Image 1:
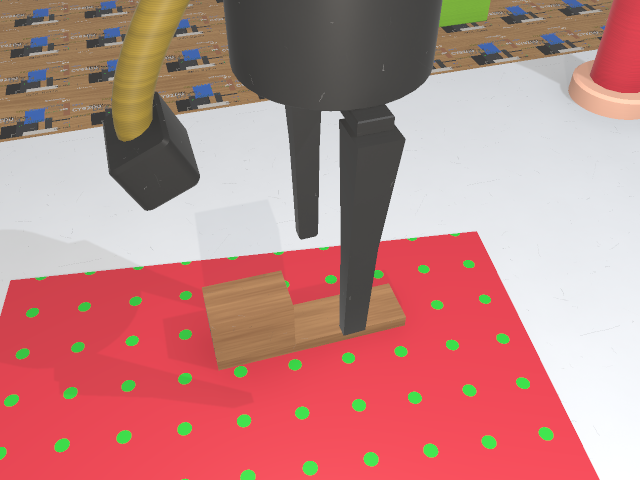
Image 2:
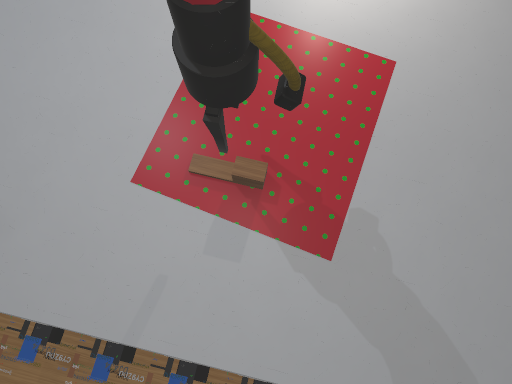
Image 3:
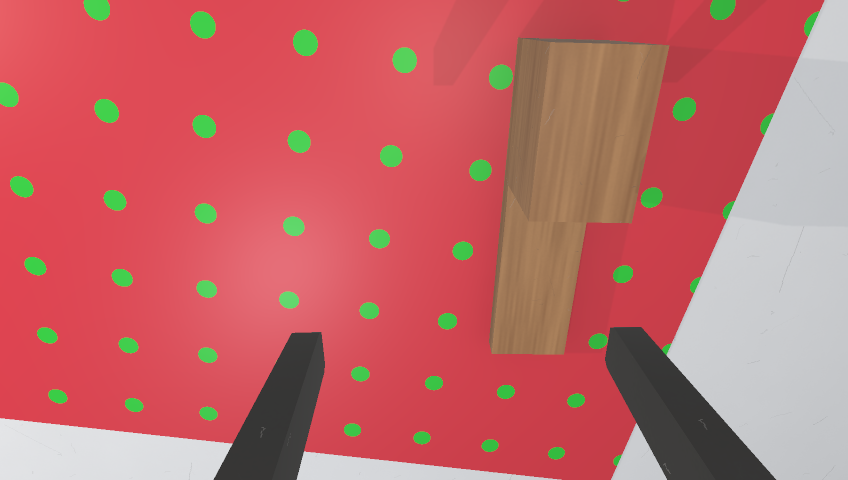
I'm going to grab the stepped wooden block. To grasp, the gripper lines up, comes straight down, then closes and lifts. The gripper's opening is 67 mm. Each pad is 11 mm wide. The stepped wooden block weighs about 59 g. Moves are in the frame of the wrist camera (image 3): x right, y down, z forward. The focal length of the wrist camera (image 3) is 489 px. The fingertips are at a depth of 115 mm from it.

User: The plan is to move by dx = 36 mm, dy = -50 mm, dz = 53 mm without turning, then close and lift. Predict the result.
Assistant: It's held firmly, and lifts cleanly.

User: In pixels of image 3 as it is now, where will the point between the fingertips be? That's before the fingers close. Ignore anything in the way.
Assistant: (558, 166)

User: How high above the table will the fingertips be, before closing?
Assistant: 22 mm

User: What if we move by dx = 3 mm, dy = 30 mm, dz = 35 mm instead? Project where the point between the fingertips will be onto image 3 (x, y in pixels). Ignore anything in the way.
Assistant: (464, 419)

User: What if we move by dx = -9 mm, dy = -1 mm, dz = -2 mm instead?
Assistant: (426, 345)
